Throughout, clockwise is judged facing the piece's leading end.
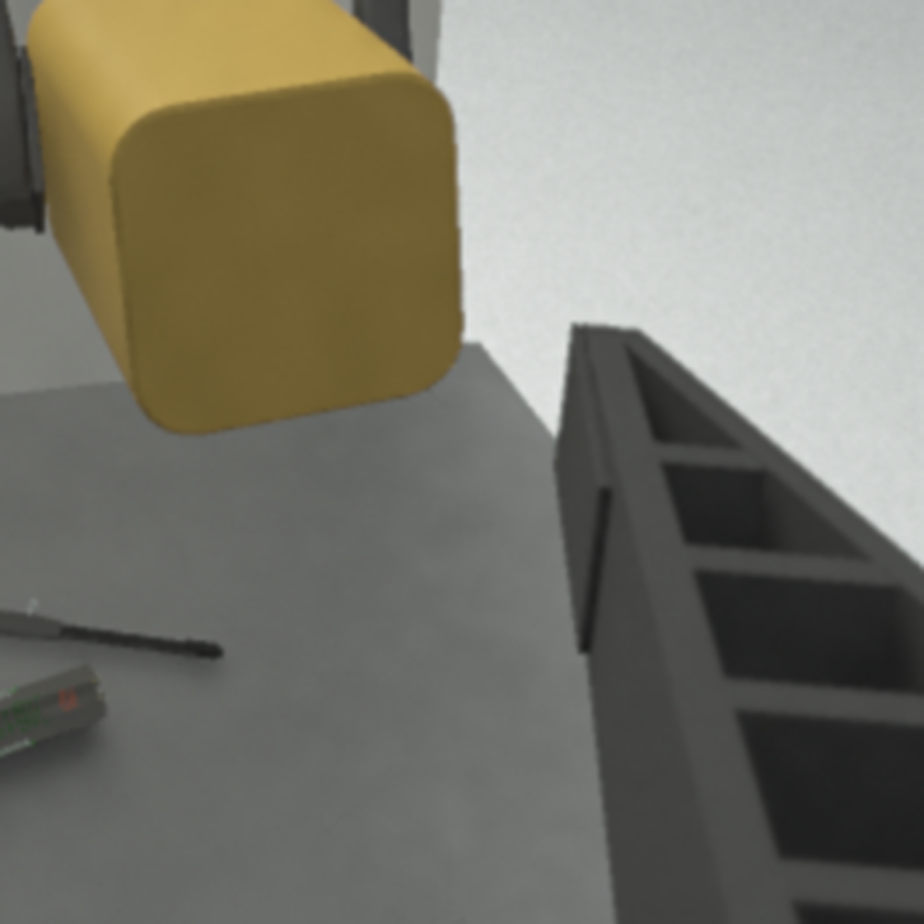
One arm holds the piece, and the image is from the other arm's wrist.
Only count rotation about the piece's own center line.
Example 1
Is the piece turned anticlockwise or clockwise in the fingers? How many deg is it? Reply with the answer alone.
5° anticlockwise
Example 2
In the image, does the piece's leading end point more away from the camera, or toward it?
toward
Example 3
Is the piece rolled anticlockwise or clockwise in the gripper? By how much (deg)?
5° anticlockwise
